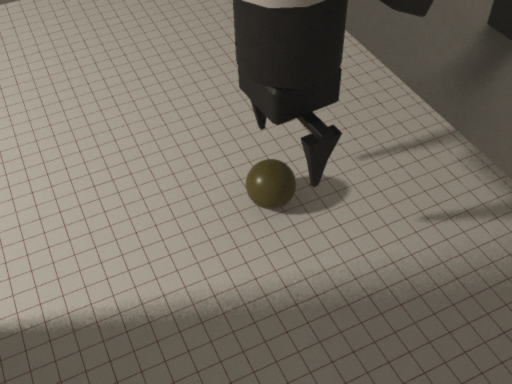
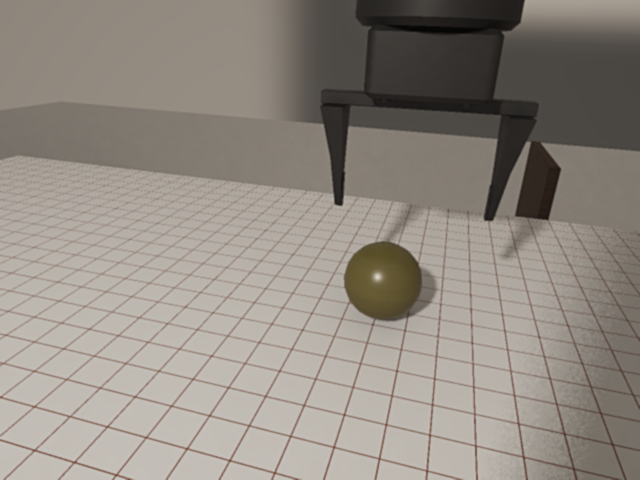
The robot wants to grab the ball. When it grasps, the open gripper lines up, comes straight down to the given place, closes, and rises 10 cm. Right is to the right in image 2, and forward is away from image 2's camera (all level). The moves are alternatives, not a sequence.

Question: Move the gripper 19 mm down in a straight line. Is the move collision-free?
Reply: Yes

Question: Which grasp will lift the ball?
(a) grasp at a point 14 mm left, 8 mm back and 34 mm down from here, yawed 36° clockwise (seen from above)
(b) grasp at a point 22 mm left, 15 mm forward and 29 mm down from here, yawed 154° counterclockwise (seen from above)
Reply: (a)
